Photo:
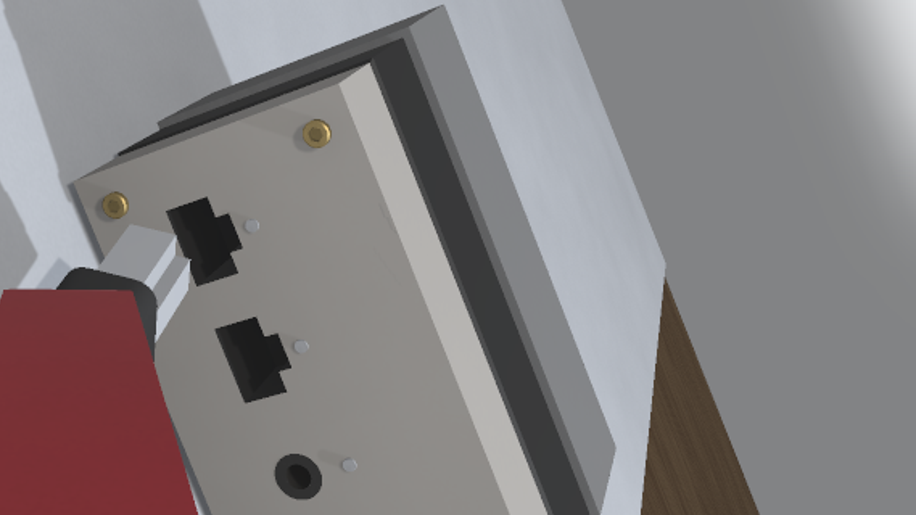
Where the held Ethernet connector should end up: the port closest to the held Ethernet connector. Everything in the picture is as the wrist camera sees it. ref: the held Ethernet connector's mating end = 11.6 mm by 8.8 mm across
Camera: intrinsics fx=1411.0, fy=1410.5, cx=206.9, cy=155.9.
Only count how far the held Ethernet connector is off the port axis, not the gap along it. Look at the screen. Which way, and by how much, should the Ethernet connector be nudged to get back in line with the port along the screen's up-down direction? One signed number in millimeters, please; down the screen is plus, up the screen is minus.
+1.8 mm
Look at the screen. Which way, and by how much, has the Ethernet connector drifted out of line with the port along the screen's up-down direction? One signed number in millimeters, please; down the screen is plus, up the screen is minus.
-1.8 mm
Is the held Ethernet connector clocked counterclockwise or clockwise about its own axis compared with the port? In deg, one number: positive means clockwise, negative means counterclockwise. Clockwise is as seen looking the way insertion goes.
32
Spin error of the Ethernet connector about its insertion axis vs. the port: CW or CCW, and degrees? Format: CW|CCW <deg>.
CW 32
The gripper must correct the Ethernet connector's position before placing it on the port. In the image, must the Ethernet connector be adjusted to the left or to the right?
To the right
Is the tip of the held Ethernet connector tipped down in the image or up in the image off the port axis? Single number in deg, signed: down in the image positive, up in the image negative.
-13
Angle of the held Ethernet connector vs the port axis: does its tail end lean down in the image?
Yes
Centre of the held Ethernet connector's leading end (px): [151, 264]
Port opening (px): [201, 242]
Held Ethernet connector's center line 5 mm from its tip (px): [138, 283]
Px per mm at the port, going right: 6.4
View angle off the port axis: 28°
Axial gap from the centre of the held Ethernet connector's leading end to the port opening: 16.9 mm
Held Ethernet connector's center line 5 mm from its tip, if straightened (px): [136, 275]
